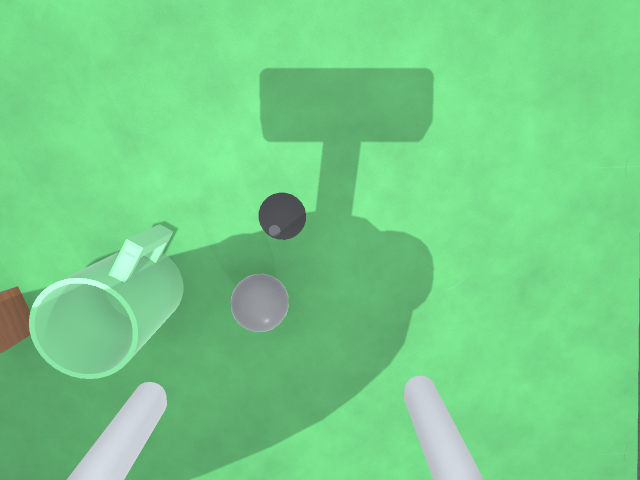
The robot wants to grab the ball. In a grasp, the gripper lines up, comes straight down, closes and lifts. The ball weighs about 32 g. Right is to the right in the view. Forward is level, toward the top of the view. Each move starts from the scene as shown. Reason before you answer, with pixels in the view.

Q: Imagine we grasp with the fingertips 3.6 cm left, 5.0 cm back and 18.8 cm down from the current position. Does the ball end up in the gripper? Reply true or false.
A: Open fingertips: [212, 314] and [302, 312]
Their height above the table: 4.2 cm
Way in: clear.
The fingers overlap it by 0.5 cm from their tips.
They meet a corner or a slope.
That's too steep for friction to hold.
Answer: false

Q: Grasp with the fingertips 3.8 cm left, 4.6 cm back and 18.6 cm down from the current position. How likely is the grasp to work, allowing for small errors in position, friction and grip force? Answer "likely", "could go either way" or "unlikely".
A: Open fingertips: [209, 309] and [299, 307]
Their height above the table: 4.4 cm
Way in: clear.
The fingers overlap it by 0.3 cm from their tips.
They meet a corner or a slope.
That's too steep for friction to hold.
Answer: unlikely
